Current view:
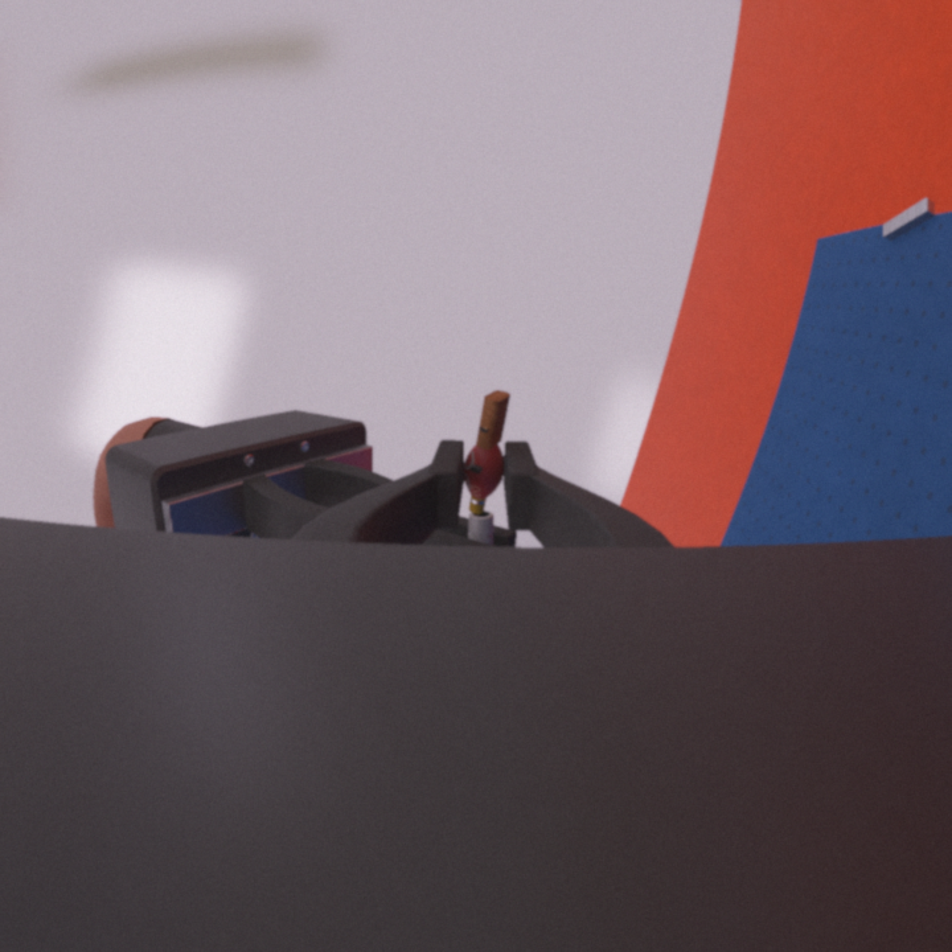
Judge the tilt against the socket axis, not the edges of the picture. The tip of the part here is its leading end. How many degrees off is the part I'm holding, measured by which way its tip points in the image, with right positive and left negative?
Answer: -9°

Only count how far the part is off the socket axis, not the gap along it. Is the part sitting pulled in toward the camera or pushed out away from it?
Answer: Pulled in toward the camera, 10.4 mm.

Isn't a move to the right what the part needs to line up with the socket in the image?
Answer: Yes

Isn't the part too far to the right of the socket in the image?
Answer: No

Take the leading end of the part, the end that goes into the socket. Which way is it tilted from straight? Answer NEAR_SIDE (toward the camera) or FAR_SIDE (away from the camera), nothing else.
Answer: FAR_SIDE

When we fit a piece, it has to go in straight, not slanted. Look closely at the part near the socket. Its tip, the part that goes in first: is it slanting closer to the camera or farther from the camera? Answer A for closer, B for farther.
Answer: B
